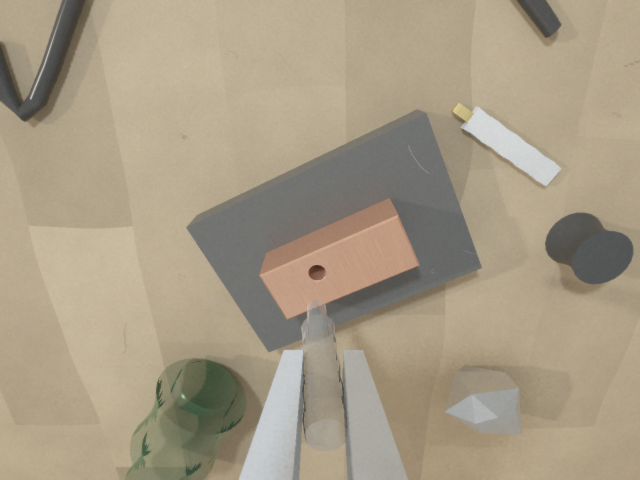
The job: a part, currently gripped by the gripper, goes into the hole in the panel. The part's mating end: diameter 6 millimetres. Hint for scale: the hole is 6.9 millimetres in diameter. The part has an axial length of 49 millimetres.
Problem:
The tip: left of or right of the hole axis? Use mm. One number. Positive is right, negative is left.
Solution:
0

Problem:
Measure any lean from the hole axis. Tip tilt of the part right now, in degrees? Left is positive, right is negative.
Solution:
+3.4°

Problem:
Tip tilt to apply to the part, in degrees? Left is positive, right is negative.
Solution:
-3.4°

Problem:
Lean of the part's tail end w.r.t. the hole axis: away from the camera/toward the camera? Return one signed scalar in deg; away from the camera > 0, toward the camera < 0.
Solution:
-0.2

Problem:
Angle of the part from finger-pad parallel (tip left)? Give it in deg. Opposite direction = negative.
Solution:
3.4

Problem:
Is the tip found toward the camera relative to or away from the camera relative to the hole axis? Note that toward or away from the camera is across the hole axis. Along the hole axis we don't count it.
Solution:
toward

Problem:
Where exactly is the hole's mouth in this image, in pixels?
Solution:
[317, 273]

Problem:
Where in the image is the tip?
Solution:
[316, 307]

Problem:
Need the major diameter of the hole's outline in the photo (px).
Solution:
17 px

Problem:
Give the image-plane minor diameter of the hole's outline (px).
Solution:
15 px

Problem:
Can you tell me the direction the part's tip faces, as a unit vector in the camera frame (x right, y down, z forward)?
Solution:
[-0.06, -0.39, 0.92]

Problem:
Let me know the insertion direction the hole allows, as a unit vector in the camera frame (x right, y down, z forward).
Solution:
[0.00, -0.39, 0.92]

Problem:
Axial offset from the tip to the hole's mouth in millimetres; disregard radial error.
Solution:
30 mm

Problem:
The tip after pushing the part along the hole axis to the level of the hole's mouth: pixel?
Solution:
[317, 265]

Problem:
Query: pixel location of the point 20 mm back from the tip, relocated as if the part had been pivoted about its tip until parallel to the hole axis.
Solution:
[315, 347]
